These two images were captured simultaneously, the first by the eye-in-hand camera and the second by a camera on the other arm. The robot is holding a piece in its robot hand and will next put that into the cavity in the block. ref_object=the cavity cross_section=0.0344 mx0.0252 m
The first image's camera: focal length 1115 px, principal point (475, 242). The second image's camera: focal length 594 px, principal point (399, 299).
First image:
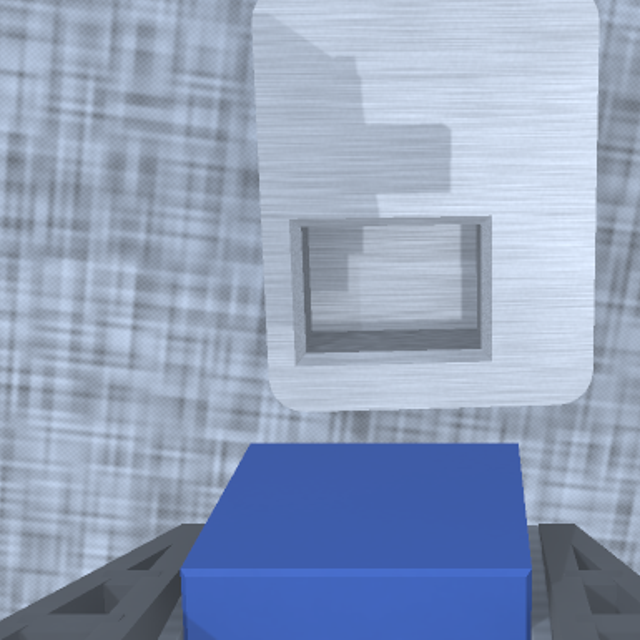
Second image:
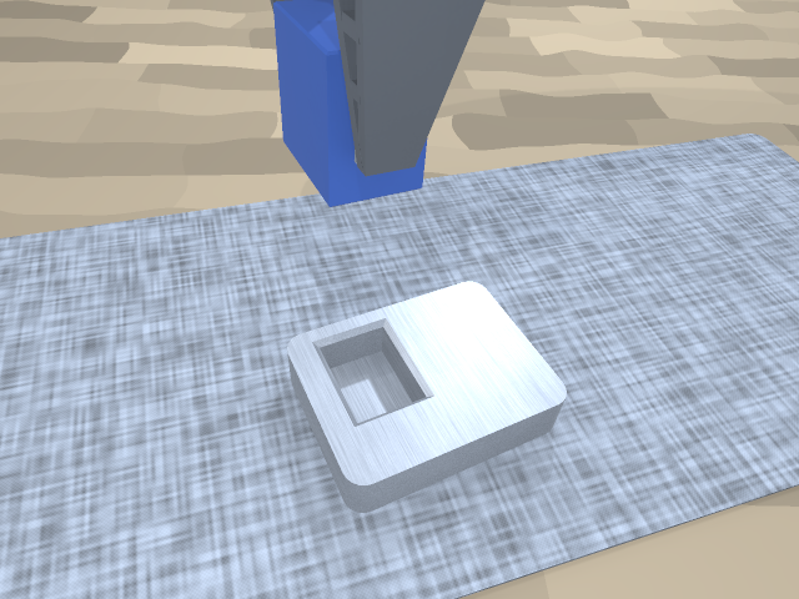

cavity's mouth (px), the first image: (392, 291)
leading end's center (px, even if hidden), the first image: (386, 530)
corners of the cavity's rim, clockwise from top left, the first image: (300, 229), (481, 226), (482, 352), (305, 356)
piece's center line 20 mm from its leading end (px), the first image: (370, 614)
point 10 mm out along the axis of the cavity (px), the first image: (392, 305)
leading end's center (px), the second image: (349, 165)
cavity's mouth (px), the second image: (371, 368)
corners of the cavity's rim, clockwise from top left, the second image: (319, 344), (383, 323), (427, 393), (357, 420)
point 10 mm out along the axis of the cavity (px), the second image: (372, 349)
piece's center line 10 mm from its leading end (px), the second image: (350, 126)
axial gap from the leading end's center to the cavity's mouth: 83.4 mm
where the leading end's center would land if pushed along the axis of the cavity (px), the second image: (351, 375)
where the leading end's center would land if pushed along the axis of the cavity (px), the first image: (393, 329)

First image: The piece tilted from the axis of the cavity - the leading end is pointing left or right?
right

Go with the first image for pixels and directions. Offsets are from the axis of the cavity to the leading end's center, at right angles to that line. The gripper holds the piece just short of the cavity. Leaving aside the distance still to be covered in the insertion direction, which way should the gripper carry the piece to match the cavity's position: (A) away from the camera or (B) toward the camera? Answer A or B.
B

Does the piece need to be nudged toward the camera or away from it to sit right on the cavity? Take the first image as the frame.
Toward it
